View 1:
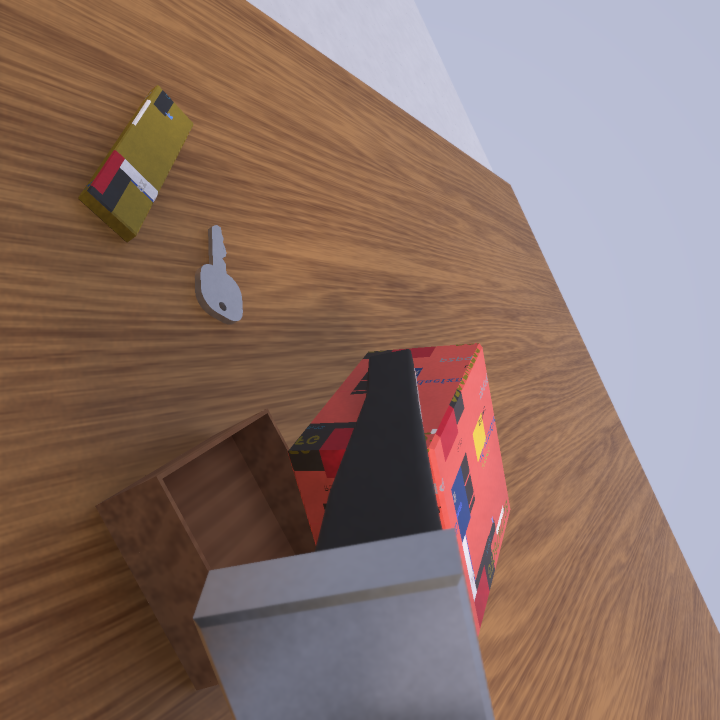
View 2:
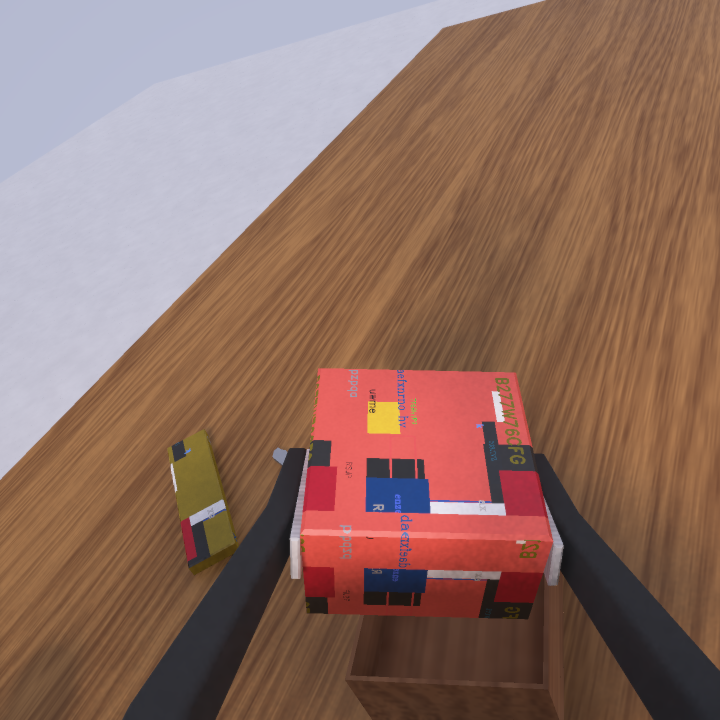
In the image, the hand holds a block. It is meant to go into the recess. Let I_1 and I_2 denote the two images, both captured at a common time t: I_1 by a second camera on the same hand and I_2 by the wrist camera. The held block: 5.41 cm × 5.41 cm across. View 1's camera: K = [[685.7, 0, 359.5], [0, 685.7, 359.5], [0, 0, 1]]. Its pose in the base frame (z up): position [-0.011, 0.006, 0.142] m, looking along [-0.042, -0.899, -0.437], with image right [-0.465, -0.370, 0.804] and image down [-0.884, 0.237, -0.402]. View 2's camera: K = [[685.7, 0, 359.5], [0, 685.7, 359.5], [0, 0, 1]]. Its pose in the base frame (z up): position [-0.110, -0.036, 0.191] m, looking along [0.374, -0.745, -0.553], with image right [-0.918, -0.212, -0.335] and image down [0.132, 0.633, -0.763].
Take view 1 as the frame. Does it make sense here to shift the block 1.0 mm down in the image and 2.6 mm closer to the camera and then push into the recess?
No. That move goes the wrong way. Swing the block's back end 20° up in the image and 5° closer to the camera, pivoting on its leading end. Turn it 11° clockwise, as seen from its back end. Move the block 1.0 mm down in the image and 2.6 mm farther from the camera. Then slide it straight in.
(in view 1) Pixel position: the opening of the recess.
(265, 524)
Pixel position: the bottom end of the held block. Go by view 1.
(354, 484)
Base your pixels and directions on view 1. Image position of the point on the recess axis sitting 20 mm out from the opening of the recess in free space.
(318, 502)
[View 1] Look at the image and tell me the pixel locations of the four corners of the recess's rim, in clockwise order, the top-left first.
(162, 478), (267, 413), (345, 559), (263, 664)
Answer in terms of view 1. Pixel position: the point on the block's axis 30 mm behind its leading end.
(463, 484)
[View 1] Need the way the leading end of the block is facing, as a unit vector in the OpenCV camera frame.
[-0.92, 0.07, 0.40]
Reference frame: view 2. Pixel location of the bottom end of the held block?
(413, 526)
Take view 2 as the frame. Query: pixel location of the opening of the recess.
(452, 591)
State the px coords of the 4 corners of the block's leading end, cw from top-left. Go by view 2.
(324, 452), (496, 456), (523, 617), (310, 611)
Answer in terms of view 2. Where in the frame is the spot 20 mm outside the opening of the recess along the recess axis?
(434, 551)
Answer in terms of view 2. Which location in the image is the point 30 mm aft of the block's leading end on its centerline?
(420, 453)
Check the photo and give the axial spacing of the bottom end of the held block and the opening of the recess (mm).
34.5 mm
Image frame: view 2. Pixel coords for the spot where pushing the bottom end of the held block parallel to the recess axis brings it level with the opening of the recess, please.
(446, 597)
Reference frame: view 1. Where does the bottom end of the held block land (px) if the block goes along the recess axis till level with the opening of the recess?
(259, 522)
